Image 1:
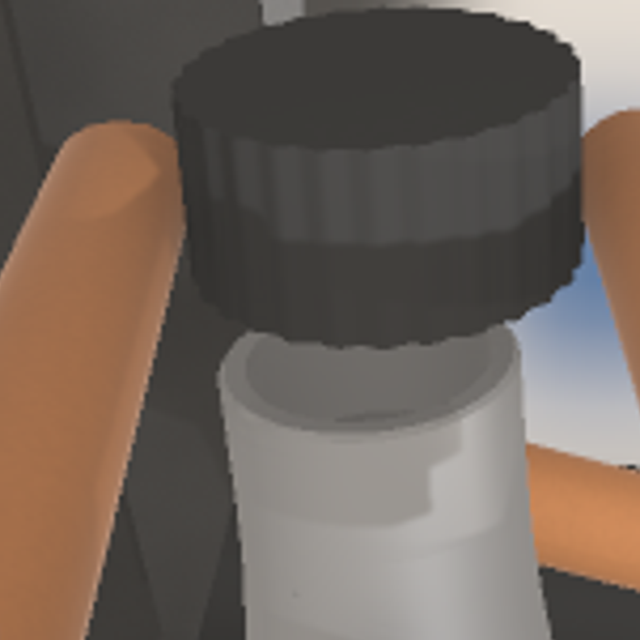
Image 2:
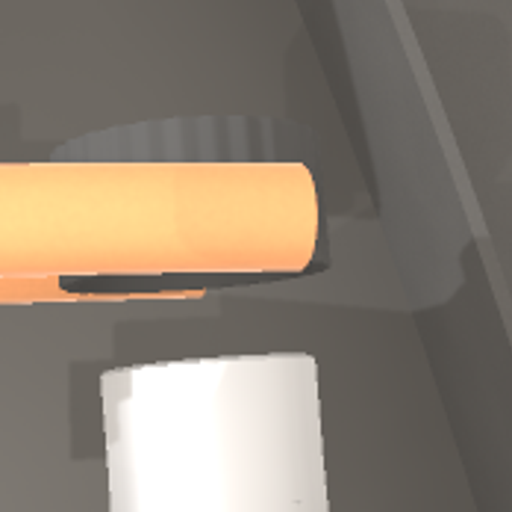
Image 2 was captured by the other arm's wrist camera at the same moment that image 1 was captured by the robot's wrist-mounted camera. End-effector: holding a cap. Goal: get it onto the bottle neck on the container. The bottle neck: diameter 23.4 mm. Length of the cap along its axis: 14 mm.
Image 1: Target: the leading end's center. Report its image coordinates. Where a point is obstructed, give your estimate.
(387, 252)
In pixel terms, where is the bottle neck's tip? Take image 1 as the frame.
(368, 356)
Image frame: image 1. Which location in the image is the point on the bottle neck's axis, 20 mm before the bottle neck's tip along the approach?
(343, 113)
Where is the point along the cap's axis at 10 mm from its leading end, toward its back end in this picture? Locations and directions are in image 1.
(379, 126)
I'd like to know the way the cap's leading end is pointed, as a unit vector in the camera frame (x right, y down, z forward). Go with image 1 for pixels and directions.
[0.07, 0.93, 0.36]
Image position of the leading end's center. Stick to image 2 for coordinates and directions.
(195, 278)
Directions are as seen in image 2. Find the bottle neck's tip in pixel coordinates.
(207, 364)
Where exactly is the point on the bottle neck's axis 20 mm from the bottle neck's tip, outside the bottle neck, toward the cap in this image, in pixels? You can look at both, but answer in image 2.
(192, 183)
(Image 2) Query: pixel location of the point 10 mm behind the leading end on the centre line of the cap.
(187, 186)
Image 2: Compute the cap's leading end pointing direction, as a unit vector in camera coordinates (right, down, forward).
[0.08, 0.99, 0.08]
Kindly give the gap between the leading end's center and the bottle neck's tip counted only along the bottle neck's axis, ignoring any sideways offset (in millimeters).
9
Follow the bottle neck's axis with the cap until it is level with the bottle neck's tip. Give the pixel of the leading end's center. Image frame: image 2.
(202, 363)
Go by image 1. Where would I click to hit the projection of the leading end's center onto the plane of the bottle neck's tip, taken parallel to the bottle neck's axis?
(397, 360)
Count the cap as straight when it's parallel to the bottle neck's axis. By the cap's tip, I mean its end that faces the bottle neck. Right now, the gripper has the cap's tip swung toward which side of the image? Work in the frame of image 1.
Left
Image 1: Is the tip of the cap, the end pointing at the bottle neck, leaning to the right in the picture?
No
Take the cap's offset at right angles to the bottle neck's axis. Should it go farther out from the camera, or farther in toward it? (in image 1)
Farther out from the camera, 1 mm.
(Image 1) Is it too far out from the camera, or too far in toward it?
Too far in toward the camera, 1 mm.
